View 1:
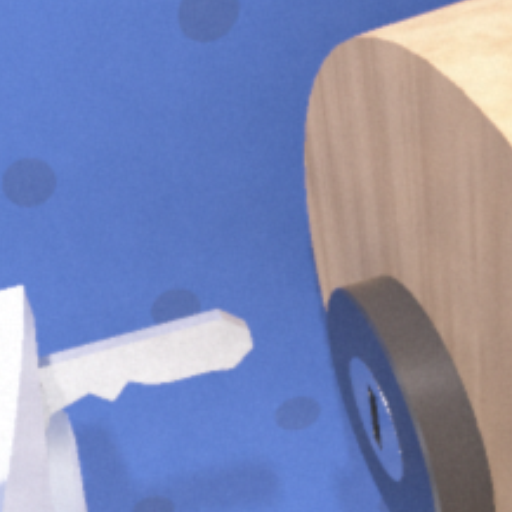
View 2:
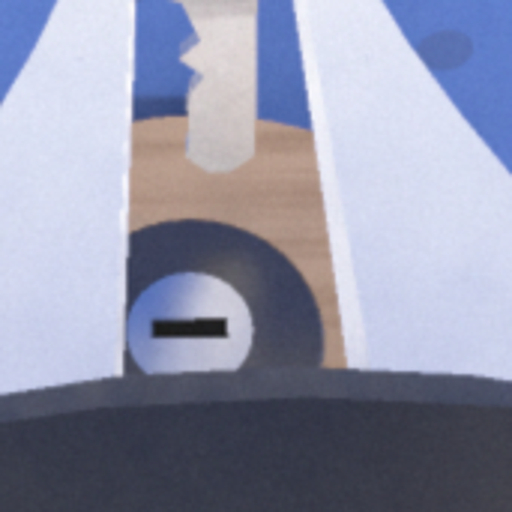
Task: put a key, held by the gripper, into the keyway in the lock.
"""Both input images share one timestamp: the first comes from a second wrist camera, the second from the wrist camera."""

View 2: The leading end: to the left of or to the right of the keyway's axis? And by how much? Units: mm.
right, 4.4 mm
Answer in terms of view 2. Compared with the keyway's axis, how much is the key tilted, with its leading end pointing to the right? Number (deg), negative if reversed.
-1
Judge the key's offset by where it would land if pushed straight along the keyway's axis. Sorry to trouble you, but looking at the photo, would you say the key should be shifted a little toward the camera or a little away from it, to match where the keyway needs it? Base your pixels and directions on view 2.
toward
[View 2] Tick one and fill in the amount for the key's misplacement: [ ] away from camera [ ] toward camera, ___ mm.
Away from camera, 15.9 mm
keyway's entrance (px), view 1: (375, 417)
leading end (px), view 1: (248, 333)
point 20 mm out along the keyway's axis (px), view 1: (206, 460)
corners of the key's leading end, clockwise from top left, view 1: (244, 321), (249, 331), (252, 346), (247, 336)
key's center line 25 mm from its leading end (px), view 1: (66, 382)
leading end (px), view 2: (218, 164)
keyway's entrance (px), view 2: (189, 328)
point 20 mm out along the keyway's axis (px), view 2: (182, 220)
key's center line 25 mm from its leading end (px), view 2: (216, 16)
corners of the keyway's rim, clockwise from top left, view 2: (151, 318), (227, 318), (228, 338), (150, 338)
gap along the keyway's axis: 9.8 mm
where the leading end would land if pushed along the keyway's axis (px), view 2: (219, 214)
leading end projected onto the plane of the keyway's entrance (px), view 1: (323, 313)
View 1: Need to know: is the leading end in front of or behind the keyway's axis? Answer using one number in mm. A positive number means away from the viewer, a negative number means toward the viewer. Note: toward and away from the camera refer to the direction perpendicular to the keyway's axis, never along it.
9.0
